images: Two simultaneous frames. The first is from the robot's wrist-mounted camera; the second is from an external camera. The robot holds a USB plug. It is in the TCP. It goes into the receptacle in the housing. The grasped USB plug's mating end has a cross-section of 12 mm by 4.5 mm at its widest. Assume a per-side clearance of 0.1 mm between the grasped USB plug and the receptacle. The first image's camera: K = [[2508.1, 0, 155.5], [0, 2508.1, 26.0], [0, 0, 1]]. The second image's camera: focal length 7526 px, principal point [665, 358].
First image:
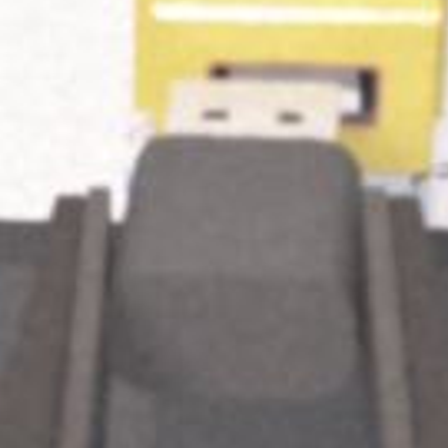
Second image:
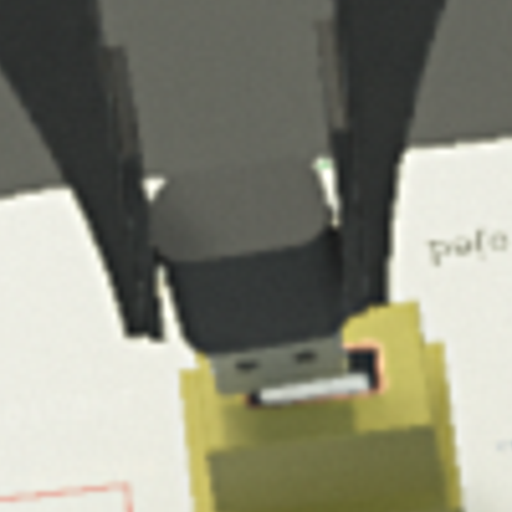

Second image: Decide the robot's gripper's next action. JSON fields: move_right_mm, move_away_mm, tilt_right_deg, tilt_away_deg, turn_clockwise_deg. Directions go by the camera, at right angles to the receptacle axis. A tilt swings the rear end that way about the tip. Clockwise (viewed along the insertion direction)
{"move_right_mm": 2.8, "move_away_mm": -0.1, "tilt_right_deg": 4, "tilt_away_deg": 0, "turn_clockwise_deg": 1}
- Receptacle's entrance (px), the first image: [294, 95]
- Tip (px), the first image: [256, 107]
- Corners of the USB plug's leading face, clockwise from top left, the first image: [174, 77], [340, 82], [338, 137], [175, 132]
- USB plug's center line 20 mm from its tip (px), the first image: [240, 248]
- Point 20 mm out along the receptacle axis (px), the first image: [300, 234]
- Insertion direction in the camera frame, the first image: [0.03, -0.44, 0.90]
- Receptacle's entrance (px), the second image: [312, 374]
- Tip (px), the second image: [280, 367]
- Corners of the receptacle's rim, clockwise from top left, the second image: [243, 359], [377, 344], [382, 390], [248, 405]
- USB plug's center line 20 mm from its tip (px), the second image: [253, 266]
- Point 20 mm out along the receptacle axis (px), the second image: [300, 273]
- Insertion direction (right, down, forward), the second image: [0.01, 0.45, 0.89]
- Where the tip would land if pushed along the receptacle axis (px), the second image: [282, 377]
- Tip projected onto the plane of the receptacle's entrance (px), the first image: [256, 94]
